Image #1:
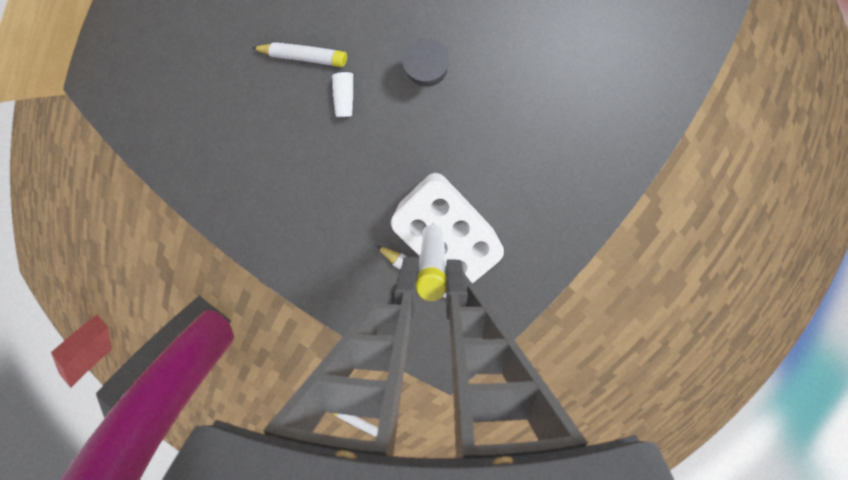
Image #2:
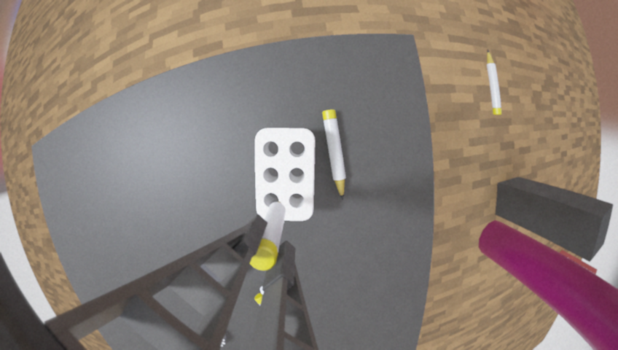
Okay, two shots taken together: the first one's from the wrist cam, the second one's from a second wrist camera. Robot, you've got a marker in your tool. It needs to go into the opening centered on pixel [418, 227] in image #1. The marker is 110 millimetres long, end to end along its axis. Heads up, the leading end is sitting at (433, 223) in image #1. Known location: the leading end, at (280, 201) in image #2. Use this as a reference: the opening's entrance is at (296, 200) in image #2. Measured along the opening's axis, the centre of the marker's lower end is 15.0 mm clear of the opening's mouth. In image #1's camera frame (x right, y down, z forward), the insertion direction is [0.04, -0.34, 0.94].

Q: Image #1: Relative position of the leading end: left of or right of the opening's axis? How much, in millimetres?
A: right, 12.4 mm
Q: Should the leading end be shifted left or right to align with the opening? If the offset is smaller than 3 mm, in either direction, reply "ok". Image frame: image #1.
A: left
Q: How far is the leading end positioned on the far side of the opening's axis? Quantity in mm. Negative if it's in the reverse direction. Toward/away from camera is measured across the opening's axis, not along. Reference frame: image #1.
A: -10.2
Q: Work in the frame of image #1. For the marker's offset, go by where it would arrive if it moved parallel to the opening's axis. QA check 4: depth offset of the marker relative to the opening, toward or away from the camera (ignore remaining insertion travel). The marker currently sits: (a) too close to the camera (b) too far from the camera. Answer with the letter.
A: a
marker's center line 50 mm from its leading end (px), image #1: (432, 245)
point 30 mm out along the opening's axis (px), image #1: (415, 239)
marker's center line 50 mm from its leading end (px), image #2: (274, 220)
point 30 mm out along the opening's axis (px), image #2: (295, 209)
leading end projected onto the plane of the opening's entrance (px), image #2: (281, 197)
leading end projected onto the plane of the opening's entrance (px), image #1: (433, 218)
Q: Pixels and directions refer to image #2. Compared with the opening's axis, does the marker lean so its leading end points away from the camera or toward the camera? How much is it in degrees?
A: 0 deg
